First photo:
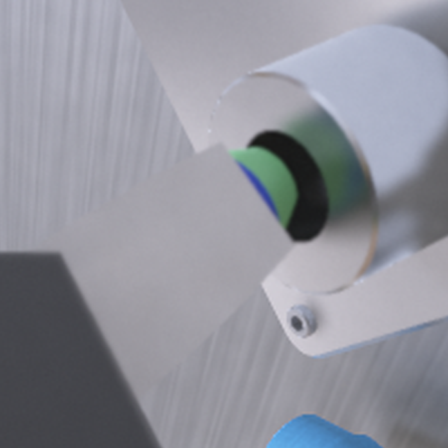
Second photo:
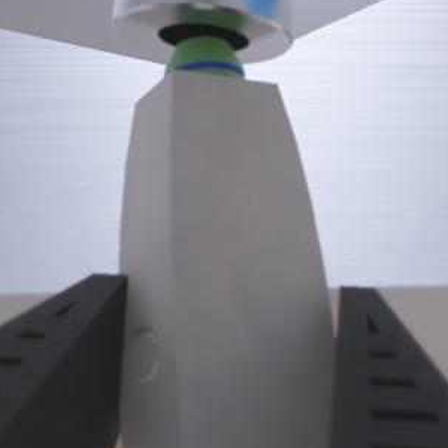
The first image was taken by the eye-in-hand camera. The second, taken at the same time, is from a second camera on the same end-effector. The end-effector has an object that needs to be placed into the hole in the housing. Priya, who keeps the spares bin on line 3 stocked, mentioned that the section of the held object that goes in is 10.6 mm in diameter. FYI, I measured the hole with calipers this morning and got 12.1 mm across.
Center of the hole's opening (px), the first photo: (284, 187)
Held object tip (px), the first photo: (268, 179)
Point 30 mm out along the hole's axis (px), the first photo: (38, 301)
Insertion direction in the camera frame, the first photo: [0.85, -0.39, 0.35]
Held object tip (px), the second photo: (202, 48)
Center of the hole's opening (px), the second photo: (203, 39)
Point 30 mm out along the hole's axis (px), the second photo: (184, 269)
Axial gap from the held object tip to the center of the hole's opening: 0.8 mm
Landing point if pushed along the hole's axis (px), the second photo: (202, 42)
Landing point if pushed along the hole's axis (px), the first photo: (275, 176)
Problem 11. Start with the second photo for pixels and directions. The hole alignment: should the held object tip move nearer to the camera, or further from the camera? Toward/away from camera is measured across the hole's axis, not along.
Nearer
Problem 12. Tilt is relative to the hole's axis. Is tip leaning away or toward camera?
away
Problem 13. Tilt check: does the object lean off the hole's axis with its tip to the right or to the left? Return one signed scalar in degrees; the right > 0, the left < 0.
-8.5
